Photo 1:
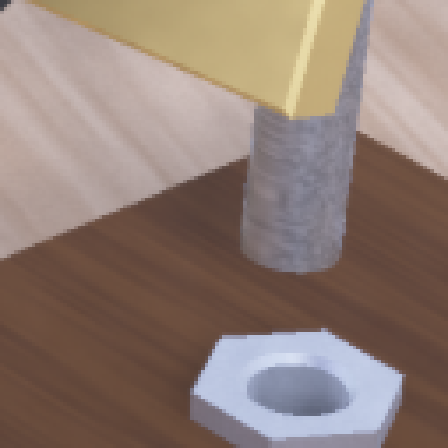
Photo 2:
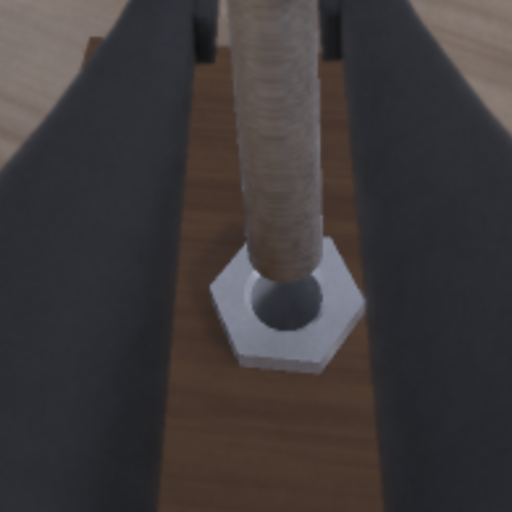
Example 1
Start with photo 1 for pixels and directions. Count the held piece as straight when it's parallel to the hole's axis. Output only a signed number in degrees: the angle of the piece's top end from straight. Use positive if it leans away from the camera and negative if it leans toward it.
4

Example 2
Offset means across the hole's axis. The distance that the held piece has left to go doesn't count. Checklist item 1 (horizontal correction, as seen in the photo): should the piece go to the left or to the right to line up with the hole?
Right

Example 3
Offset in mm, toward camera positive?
3.4 mm
